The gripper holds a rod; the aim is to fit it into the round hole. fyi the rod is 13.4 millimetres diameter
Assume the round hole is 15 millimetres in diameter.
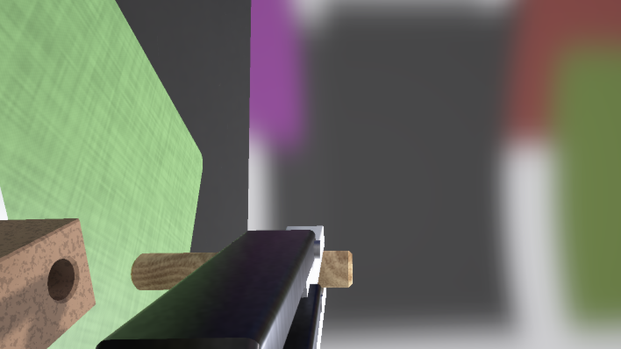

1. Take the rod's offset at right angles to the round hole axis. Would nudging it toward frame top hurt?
Yes
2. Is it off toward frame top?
Yes
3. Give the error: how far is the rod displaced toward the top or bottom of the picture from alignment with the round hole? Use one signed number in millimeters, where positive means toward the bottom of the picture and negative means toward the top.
-1.9 mm
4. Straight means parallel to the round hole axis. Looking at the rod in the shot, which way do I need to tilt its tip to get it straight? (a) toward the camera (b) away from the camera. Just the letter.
a
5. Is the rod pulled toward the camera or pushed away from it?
pulled
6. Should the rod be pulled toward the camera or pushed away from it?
pushed
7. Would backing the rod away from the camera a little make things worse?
No
